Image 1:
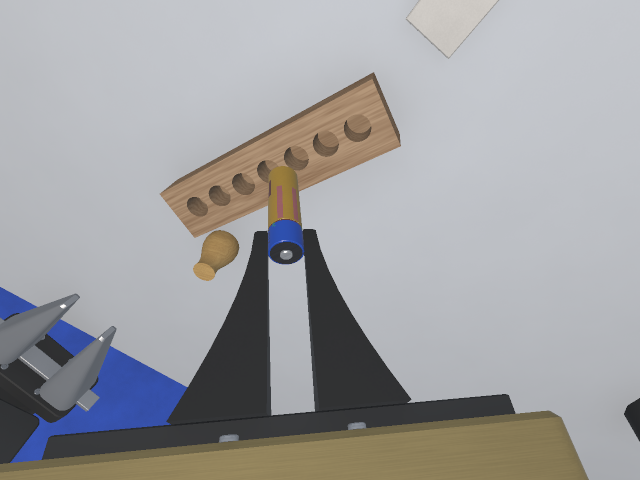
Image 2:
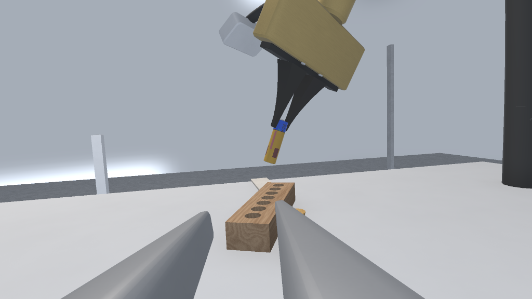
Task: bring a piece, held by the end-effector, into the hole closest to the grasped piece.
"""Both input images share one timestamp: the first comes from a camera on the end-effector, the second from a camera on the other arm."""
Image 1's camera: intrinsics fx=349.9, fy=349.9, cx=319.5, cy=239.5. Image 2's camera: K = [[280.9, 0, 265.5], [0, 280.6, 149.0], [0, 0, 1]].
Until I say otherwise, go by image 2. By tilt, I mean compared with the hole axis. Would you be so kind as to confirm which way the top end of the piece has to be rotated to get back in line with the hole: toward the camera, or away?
Toward

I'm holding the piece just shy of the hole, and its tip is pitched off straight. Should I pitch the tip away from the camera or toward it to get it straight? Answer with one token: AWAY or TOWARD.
AWAY

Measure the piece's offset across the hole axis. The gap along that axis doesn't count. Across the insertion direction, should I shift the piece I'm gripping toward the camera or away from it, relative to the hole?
I should shift it toward the camera.

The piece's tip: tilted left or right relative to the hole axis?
Left
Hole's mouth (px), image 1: (296, 158)
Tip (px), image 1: (282, 177)
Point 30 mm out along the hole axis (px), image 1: (283, 179)
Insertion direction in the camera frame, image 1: [0.16, -0.54, 0.83]
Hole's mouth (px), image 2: (271, 193)
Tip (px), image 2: (269, 162)
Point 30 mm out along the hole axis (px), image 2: (270, 167)
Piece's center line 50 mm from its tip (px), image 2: (282, 120)
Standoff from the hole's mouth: 35.5 mm
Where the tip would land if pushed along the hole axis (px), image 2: (270, 192)
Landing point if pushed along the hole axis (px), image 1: (298, 153)

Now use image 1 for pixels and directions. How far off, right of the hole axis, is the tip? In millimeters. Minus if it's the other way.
1.3
